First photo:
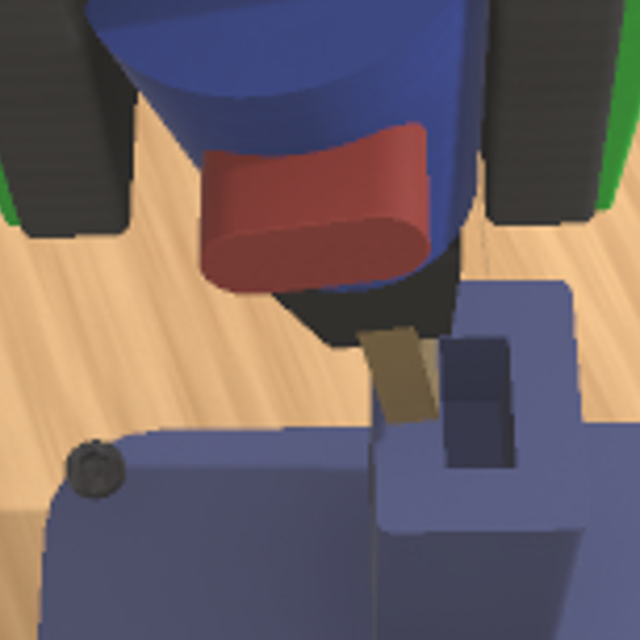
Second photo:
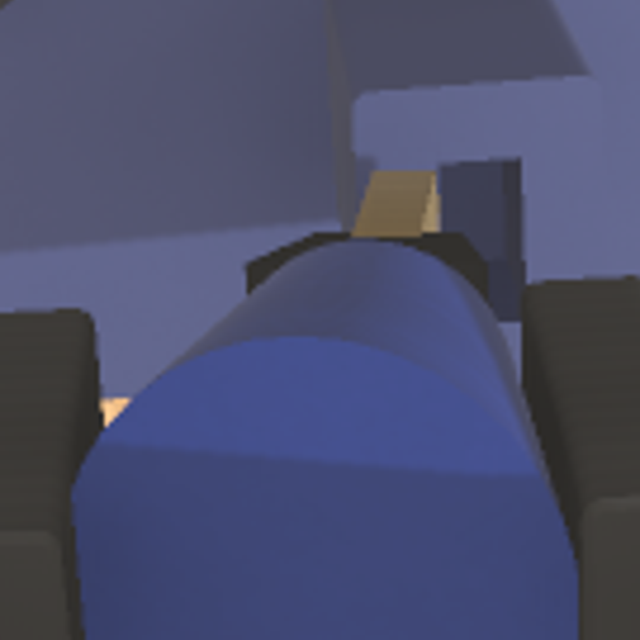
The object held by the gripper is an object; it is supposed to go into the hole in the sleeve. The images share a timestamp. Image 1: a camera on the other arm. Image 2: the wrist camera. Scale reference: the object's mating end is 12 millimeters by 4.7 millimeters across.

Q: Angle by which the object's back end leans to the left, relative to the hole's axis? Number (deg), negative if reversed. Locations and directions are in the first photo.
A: +11
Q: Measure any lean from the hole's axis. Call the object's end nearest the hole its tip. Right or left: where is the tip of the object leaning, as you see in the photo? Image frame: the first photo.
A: right
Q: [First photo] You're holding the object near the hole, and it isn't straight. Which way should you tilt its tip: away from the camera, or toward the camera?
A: away
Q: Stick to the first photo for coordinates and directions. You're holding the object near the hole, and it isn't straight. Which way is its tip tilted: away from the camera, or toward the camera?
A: toward
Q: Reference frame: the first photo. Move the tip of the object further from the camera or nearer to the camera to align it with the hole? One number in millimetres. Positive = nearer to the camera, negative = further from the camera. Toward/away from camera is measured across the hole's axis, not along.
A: +1.2
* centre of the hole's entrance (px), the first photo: (477, 402)
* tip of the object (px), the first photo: (412, 368)
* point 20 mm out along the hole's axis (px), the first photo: (492, 275)
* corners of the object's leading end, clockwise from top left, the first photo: (387, 319), (435, 313), (439, 419), (389, 424)
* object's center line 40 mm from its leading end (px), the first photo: (320, 49)
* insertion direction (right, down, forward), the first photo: [0.00, 0.42, 0.91]
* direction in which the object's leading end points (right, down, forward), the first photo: [0.19, 0.45, 0.87]
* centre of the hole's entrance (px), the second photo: (482, 243)
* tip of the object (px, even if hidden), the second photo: (408, 243)
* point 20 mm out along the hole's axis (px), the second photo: (520, 363)
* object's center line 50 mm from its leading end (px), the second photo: (320, 580)
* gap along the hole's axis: 2.9 mm
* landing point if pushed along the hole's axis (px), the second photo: (405, 227)
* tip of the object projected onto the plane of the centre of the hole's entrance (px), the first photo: (412, 385)
